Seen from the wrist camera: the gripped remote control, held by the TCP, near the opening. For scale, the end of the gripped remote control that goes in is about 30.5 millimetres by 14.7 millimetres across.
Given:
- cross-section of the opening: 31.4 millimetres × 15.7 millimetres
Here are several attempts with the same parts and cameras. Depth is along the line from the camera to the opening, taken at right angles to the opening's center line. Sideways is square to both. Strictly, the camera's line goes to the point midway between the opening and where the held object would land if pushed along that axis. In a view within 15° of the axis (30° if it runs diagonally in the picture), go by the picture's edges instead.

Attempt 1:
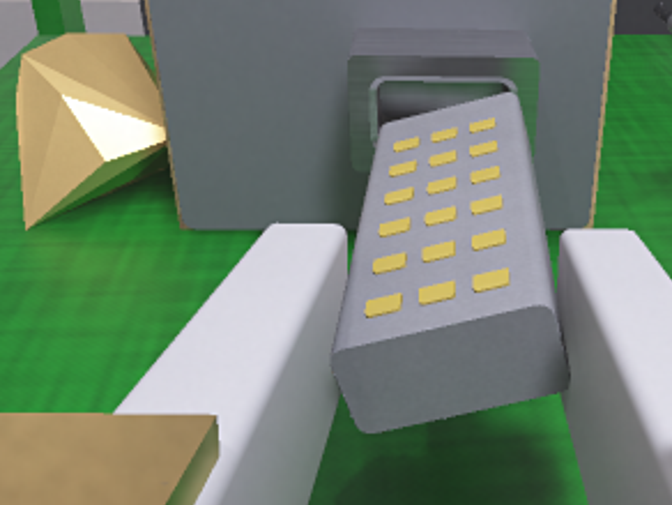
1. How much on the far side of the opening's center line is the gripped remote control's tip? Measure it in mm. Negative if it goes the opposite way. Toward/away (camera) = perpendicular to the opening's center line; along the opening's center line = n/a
-2
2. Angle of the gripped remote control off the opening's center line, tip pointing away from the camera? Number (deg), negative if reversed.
0
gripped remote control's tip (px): [455, 139]
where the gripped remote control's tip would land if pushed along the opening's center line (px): [452, 106]
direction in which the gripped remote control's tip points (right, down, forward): [-0.03, -0.51, 0.86]

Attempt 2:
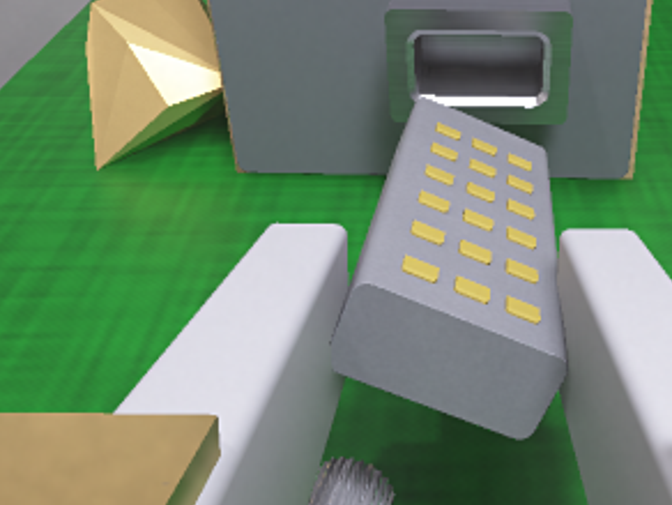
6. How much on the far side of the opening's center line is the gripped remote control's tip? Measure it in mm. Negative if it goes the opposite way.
6
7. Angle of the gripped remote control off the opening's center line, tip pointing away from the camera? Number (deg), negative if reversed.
7
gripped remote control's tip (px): [471, 152]
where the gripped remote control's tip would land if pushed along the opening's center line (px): [477, 92]
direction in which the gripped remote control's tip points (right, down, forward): [0.02, -0.47, 0.88]

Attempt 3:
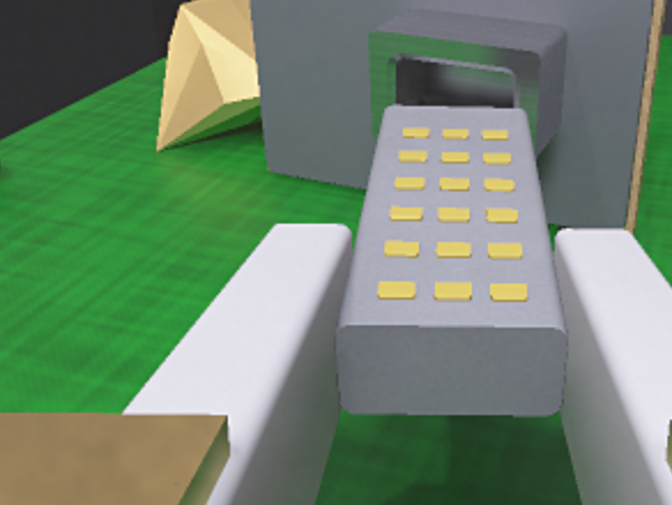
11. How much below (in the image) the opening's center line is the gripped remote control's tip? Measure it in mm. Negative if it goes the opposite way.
-2
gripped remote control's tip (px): [455, 139]
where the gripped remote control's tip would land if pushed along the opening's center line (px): [499, 96]
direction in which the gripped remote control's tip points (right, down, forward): [-0.03, -0.51, 0.86]

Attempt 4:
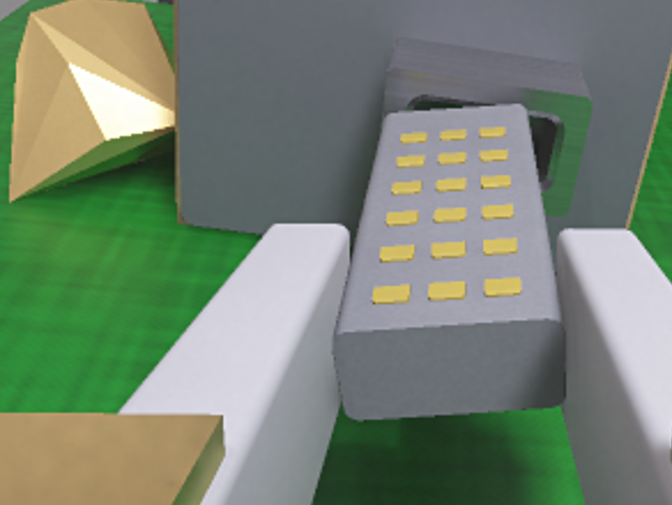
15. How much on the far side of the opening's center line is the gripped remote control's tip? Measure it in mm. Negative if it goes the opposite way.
-2
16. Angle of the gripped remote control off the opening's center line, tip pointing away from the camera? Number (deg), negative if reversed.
0
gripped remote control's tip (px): [457, 141]
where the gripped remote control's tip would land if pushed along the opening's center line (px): [457, 137]
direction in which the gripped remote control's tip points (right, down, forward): [-0.02, -0.51, 0.86]

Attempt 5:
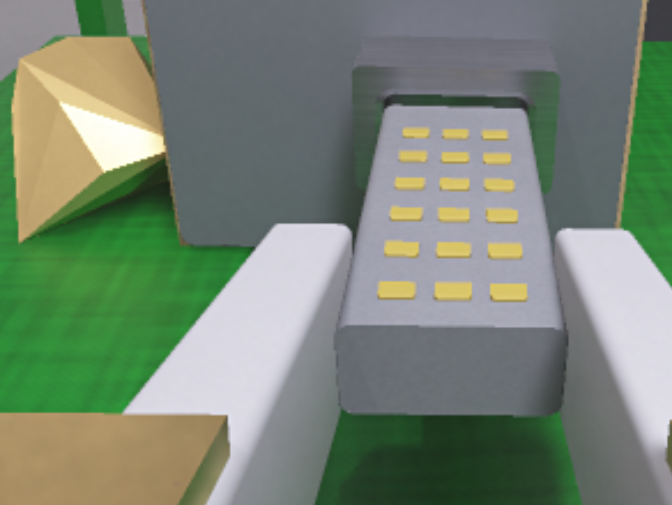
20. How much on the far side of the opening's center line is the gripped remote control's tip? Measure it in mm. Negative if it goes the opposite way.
0
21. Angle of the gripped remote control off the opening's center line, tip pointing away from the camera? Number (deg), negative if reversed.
0
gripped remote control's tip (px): [455, 139]
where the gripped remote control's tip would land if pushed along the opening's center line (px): [455, 132]
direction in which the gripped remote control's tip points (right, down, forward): [-0.03, -0.51, 0.86]

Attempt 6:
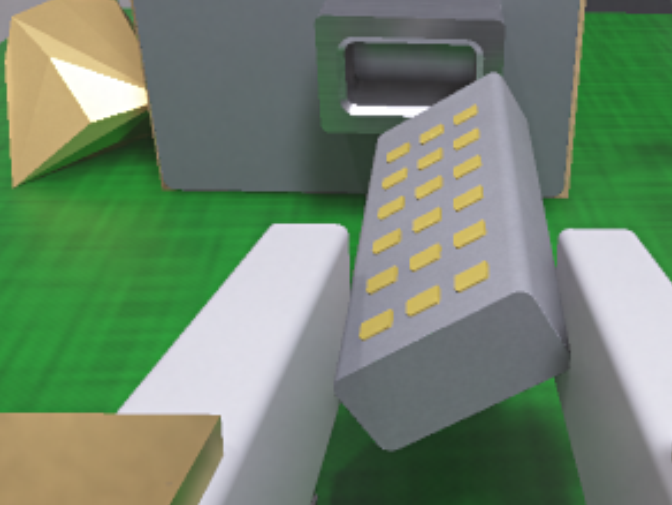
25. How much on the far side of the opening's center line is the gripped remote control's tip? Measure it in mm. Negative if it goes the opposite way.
2
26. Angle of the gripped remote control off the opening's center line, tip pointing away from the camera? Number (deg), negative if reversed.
-1
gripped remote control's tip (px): [452, 133]
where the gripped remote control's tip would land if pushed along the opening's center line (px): [452, 88]
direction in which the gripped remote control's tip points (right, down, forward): [-0.04, -0.53, 0.85]

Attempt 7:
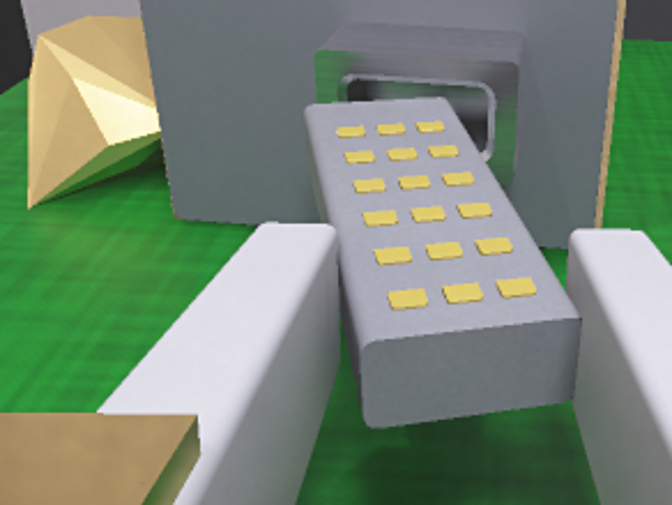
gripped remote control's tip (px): [378, 133]
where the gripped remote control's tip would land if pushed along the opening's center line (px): [387, 117]
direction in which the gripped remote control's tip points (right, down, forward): [-0.25, -0.52, 0.81]

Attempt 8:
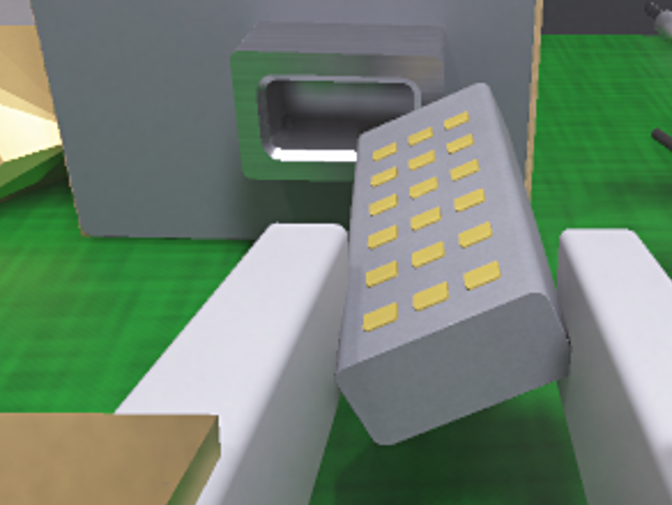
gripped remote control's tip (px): [434, 138]
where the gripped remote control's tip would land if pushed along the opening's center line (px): [434, 133]
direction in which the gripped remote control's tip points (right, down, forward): [-0.09, -0.52, 0.85]
